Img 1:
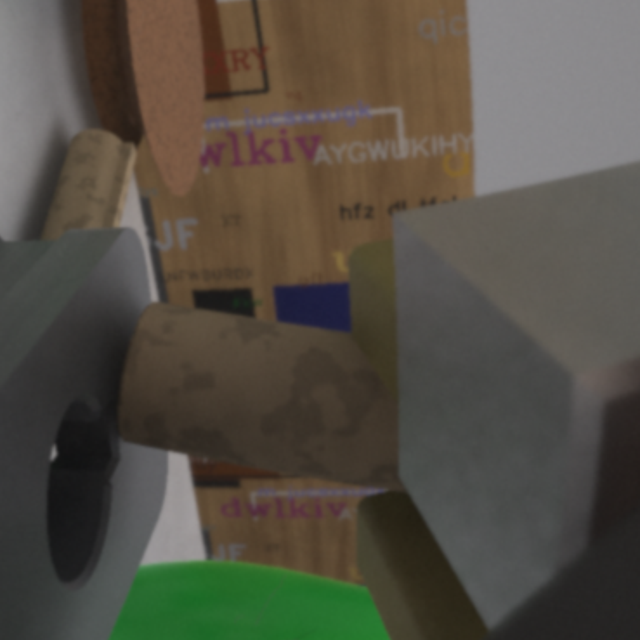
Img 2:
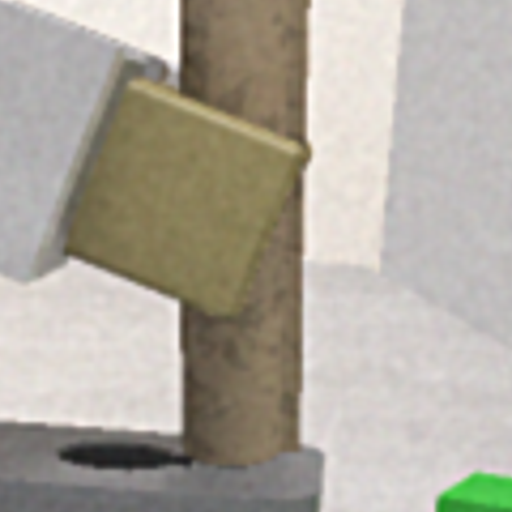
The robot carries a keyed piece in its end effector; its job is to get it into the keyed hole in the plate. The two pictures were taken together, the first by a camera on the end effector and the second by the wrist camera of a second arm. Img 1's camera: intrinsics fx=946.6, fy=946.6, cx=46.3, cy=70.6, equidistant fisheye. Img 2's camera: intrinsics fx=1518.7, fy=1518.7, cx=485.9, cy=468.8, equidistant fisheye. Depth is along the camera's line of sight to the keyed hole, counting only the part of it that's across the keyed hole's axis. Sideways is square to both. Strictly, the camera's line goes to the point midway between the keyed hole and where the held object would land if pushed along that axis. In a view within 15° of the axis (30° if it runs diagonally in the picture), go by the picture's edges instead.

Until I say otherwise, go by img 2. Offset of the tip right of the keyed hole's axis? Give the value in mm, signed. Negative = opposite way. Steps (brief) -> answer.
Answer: Tip at x=233, y=447, keyed hole at x=117, y=455
Gap along the axis ≈ 1.5 mm
Pushed straight in, it lands at x=232, y=457
Its miss has a component of 114.9 px right
Scale that way ≈ 7.01 px/mm
Offset = 114.9 / 7.01 = 16.4 mm
Answer: 16.4
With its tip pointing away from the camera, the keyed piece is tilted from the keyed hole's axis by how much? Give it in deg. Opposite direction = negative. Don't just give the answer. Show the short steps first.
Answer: If it were straight, the keyed piece would be seen about 77° from end-on
It's seen about 67° from end-on
Its tail end leans 77 - 67 = 10° toward the camera, so its tip points away from the camera
Answer: 10
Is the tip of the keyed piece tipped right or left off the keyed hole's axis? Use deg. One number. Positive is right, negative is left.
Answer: 4
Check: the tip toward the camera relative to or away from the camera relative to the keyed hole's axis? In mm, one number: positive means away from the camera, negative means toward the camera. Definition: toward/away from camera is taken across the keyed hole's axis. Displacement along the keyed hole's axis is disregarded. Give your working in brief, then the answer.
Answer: Img 2: tip at x=233, y=447, keyed hole at x=117, y=455
Img 1: tip at x=138, y=371, keyed hole at x=82, y=492
Let g be the gap along the axis, d the offset away from img 2's camera, and s the offset to the right in img 2
s ≈ 16.4 mm
In img 2 it looks 1.8 mm out along the axis: 0.97 g + 0.23 d - 0.01 s = 1.8
In img 1 it looks -12.5 mm across the axis (down is positive): -0.74 d - 0.67 s = -12.5
Solving: g = 1.5 mm, d = 2.0 mm
Answer: 2.0
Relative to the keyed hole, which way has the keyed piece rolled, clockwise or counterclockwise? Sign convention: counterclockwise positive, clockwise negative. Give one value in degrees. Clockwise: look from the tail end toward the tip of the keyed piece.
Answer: 1
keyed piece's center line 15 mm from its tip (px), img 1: x=285, y=398
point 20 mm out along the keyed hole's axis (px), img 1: x=311, y=497
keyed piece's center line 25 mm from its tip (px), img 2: x=232, y=279
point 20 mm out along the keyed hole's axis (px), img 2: x=124, y=314
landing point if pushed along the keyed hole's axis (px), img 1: x=124, y=371
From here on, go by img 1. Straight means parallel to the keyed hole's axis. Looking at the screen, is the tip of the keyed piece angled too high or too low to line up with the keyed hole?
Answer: Too high
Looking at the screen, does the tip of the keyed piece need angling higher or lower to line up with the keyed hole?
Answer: Lower
